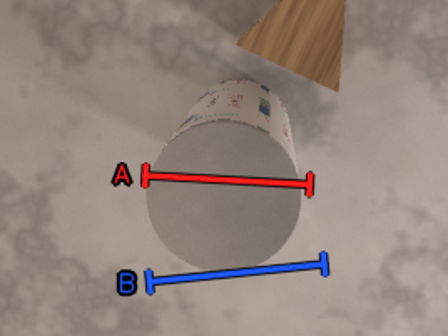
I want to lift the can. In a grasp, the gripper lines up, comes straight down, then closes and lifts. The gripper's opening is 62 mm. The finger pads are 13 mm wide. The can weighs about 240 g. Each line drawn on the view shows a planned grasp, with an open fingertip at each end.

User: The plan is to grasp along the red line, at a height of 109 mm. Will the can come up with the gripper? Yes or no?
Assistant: Yes
